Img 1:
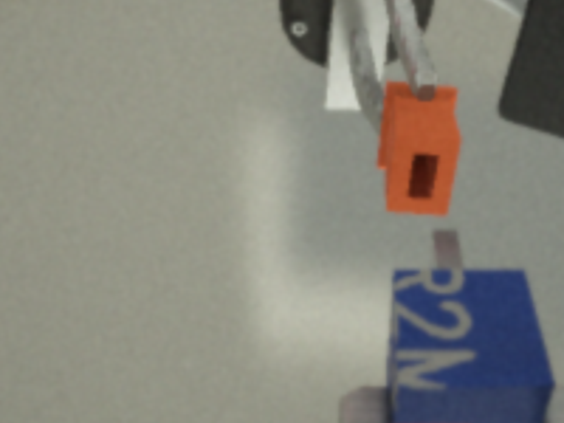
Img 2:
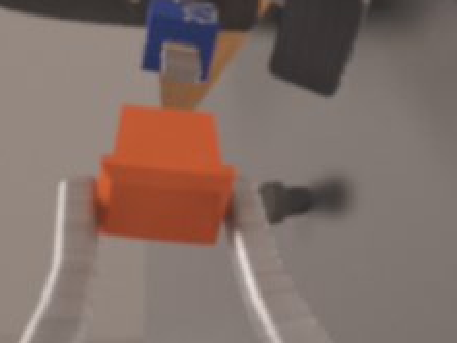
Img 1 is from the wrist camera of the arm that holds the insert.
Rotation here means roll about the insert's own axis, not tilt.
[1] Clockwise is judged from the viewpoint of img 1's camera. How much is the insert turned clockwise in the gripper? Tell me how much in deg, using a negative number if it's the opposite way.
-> 0.0
